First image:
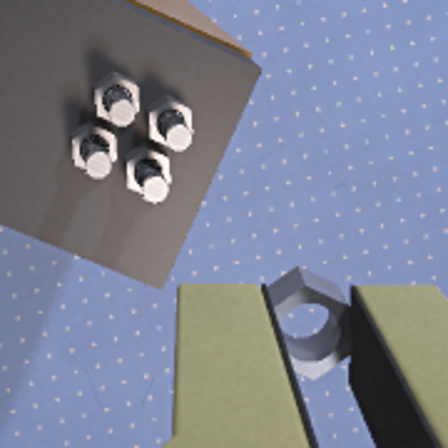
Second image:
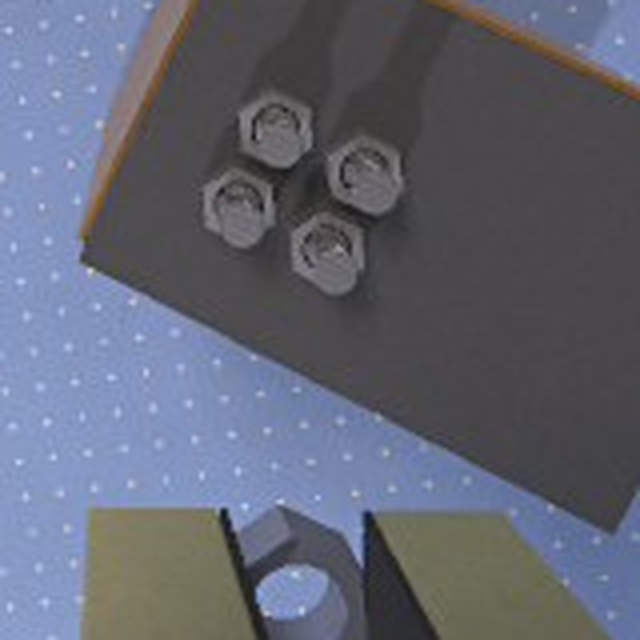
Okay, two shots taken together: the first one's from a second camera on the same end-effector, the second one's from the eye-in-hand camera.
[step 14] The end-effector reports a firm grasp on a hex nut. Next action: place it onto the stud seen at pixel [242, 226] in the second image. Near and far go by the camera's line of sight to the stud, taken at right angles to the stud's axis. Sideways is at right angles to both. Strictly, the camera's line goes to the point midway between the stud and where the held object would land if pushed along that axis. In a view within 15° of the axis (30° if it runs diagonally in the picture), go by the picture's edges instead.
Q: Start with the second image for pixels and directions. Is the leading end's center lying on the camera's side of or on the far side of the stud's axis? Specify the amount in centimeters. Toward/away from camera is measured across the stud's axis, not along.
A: far side, 0.40 cm
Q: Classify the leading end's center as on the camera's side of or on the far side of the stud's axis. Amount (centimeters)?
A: far side, 0.40 cm
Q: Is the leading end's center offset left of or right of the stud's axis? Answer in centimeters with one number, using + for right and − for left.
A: -0.13
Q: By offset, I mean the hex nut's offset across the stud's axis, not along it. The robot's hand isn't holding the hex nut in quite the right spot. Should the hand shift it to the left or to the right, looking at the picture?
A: It should shift it to the right.
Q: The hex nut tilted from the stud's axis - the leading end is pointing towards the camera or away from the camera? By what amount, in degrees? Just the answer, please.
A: towards, 1 deg
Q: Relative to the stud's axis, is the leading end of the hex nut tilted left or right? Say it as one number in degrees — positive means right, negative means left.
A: -7
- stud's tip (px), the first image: (179, 138)
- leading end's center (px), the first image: (300, 309)
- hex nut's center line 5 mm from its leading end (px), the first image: (309, 332)
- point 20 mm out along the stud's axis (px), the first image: (198, 172)
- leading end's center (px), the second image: (283, 573)
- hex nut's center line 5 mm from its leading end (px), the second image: (297, 611)
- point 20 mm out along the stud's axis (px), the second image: (250, 275)
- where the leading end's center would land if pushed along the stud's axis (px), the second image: (237, 257)
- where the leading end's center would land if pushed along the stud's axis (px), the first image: (181, 118)
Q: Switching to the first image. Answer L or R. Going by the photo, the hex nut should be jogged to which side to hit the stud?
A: L
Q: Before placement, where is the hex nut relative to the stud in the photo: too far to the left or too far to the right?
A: It's too far to the right.
